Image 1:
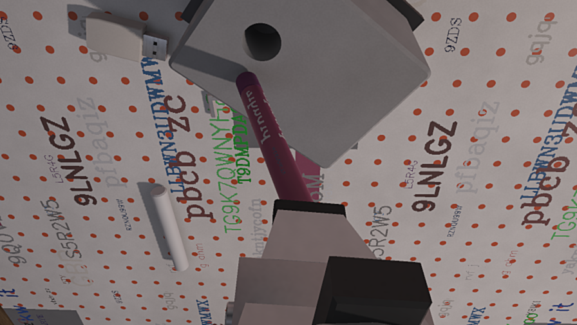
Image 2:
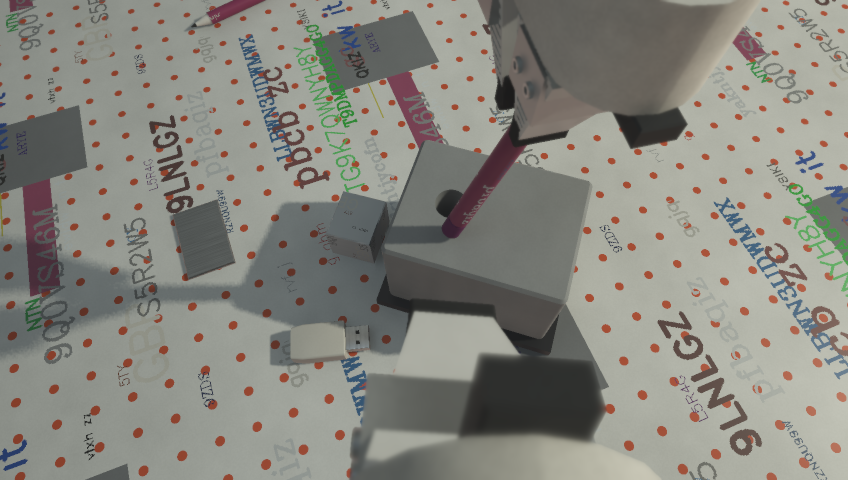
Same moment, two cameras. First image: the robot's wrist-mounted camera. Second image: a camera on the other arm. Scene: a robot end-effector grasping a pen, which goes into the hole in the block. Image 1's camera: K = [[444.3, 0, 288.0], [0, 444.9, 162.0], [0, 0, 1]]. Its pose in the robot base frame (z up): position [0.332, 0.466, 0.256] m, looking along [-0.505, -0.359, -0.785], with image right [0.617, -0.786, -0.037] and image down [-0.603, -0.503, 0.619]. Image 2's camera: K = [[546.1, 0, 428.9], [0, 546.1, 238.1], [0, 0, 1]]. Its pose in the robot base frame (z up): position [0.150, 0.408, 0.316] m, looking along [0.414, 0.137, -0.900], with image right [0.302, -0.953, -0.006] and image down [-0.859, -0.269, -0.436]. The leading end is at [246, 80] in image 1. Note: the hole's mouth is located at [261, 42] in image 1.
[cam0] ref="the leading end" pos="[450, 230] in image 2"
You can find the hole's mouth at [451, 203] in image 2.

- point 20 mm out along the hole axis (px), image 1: [256, 66]
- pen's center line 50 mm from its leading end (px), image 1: [280, 163]
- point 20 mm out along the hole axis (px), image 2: [452, 180]
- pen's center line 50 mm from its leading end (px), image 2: [497, 164]
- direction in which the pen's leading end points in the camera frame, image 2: [-0.31, 0.46, 0.83]
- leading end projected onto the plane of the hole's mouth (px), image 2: [449, 233]
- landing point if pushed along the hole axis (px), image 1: [246, 76]

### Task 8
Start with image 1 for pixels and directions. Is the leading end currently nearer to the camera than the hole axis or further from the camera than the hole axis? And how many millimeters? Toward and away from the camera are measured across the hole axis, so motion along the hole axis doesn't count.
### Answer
further, 15 mm

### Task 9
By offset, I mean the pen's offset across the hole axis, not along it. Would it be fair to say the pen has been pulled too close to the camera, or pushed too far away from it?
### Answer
pushed

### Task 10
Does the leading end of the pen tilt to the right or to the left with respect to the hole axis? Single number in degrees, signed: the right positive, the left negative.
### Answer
-19

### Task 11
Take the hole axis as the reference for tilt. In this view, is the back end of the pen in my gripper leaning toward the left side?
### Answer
No

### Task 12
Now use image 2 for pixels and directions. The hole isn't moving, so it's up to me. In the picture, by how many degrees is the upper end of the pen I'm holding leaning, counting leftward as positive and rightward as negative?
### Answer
-18°

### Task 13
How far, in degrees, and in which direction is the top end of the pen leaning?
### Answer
18° to the right
